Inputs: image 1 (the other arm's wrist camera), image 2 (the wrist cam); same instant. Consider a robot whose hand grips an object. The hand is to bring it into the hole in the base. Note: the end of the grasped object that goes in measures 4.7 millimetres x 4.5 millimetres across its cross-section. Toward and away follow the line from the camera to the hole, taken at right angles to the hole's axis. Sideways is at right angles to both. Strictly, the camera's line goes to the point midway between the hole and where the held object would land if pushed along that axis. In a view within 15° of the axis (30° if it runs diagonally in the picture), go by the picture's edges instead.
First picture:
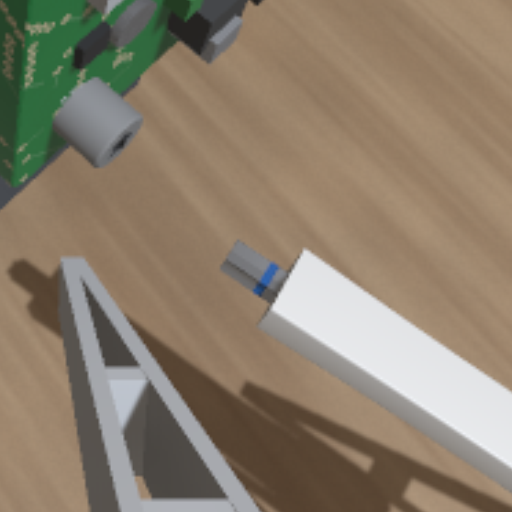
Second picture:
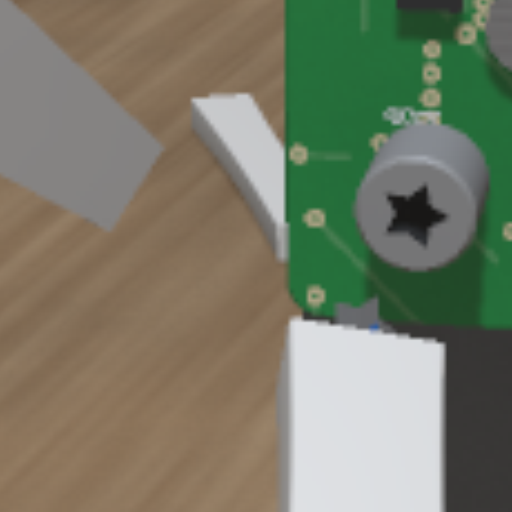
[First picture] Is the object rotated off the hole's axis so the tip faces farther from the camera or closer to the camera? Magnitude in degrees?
5° closer
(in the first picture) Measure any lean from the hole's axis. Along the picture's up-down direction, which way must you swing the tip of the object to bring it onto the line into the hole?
Upward
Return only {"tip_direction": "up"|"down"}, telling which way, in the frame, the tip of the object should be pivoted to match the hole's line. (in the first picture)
{"tip_direction": "up"}
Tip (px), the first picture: (229, 252)
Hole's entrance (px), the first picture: (120, 143)
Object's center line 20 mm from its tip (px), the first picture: (376, 351)
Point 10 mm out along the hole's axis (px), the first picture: (178, 195)
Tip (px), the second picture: (360, 324)
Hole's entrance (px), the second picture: (414, 215)
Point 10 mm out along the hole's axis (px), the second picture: (394, 264)
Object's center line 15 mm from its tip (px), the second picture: (360, 421)
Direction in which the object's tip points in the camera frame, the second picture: [0.00, -0.26, 0.97]
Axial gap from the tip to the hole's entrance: 19 mm
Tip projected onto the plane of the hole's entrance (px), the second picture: (403, 225)
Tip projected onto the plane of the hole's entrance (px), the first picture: (115, 150)
